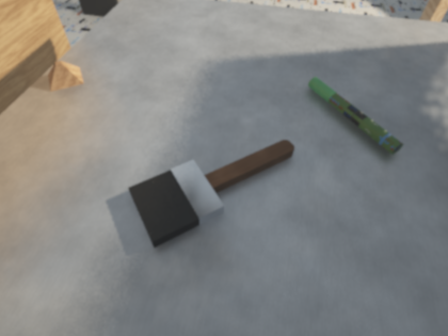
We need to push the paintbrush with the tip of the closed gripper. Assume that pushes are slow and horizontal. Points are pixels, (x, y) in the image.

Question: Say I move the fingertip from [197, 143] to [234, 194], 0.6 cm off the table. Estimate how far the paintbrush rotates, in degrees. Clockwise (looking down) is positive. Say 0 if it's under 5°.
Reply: 31
